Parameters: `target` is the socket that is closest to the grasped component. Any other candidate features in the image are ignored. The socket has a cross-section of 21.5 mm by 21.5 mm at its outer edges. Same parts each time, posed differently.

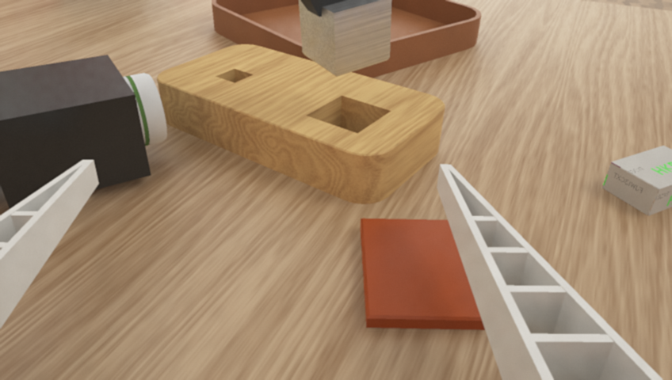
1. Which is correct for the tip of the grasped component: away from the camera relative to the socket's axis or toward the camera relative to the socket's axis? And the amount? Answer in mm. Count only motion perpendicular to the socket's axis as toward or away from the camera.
0 mm
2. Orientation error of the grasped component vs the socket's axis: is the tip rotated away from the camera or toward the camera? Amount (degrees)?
away, 5 deg
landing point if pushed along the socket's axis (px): (343, 112)
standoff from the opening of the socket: 20 mm

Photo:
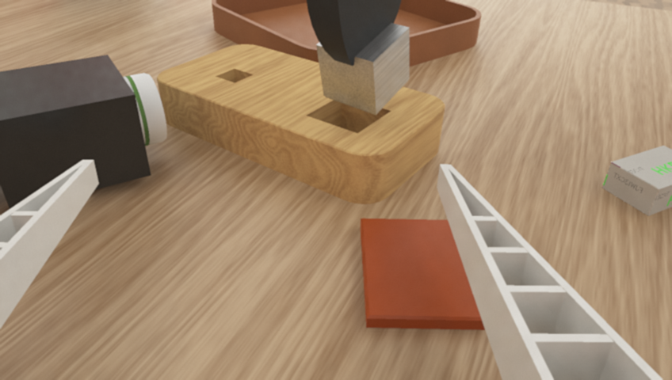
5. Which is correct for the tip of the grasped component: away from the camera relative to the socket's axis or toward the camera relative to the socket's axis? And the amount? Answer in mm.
toward, 2 mm
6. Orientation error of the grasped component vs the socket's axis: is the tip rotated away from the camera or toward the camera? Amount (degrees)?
away, 14 deg
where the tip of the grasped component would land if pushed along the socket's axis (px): (365, 116)
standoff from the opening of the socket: 10 mm

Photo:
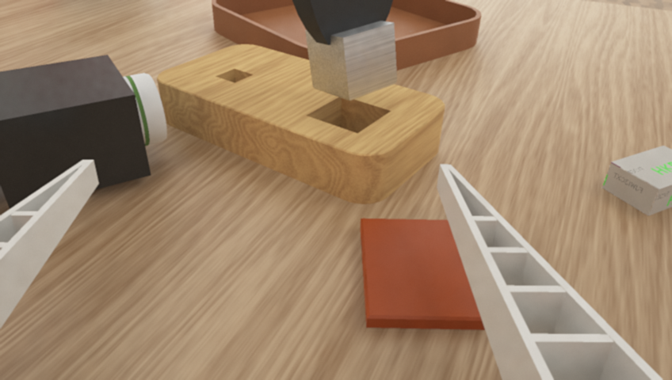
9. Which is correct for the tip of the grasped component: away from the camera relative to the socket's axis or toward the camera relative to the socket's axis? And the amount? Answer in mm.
away, 2 mm
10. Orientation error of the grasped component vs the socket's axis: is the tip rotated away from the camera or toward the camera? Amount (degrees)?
toward, 5 deg
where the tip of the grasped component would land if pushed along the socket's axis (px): (353, 110)
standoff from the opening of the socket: 9 mm

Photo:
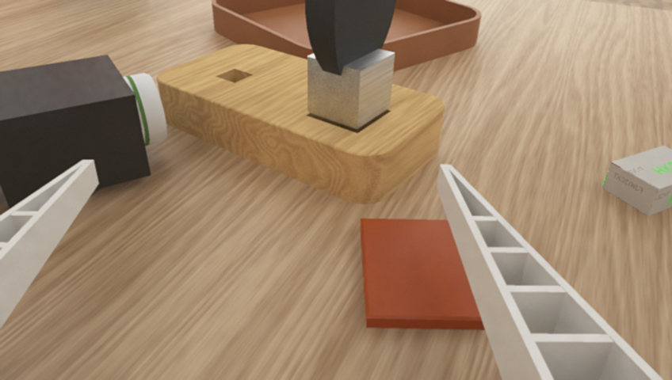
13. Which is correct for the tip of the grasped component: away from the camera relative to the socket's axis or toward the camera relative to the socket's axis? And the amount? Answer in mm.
0 mm
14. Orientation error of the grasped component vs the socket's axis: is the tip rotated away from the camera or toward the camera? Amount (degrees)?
0 deg
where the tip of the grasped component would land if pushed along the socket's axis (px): (349, 113)
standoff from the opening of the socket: 1 mm

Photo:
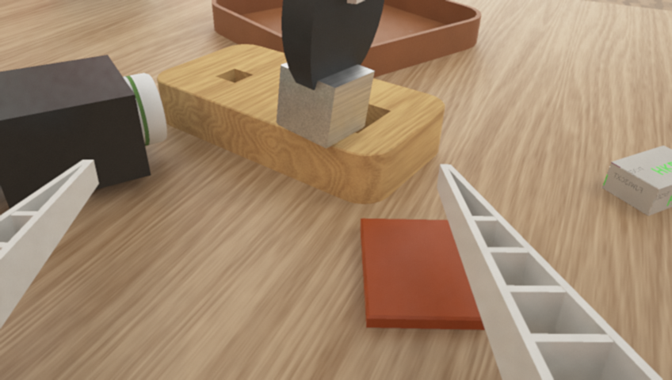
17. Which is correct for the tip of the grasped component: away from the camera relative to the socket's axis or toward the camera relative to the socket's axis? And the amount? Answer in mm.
toward, 14 mm
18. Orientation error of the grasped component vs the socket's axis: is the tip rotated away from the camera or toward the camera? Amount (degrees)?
0 deg
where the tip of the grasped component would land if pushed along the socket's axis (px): (320, 131)
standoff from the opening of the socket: 2 mm

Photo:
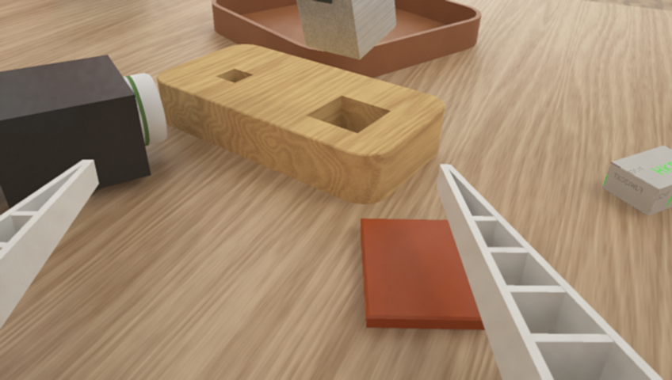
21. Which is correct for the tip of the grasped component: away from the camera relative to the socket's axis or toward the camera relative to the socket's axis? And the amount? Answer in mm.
toward, 3 mm
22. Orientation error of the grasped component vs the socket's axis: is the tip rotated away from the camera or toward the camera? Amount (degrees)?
away, 12 deg
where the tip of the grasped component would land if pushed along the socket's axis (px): (348, 116)
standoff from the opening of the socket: 28 mm

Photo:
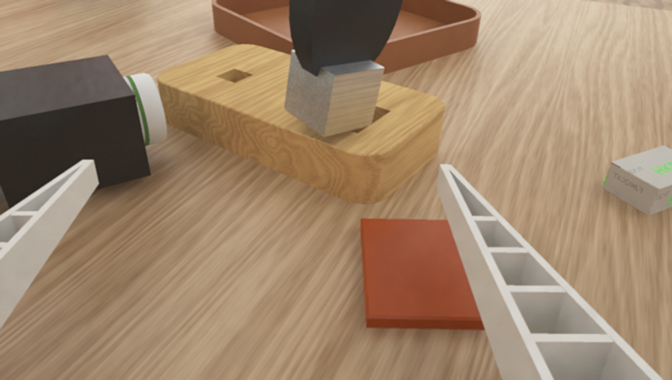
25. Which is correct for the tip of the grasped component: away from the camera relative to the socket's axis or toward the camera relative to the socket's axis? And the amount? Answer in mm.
toward, 11 mm
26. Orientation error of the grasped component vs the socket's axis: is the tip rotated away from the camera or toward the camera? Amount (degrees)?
toward, 1 deg
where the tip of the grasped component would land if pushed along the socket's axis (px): (327, 127)
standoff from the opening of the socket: 3 mm

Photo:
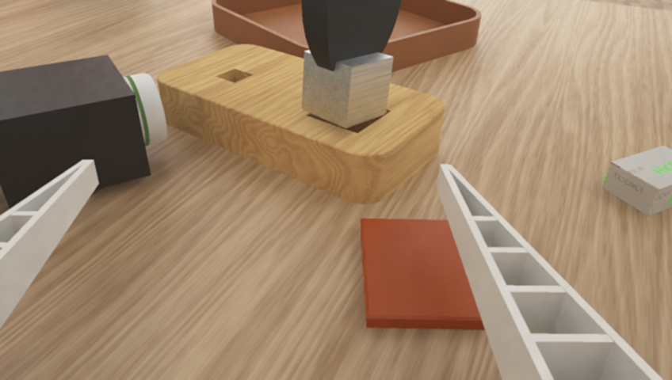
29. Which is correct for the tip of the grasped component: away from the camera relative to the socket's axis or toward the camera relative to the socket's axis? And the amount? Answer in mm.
toward, 3 mm
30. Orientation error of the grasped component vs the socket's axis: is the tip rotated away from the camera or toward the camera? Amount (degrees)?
toward, 5 deg
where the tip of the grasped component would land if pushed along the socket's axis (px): (343, 116)
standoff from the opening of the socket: 1 mm
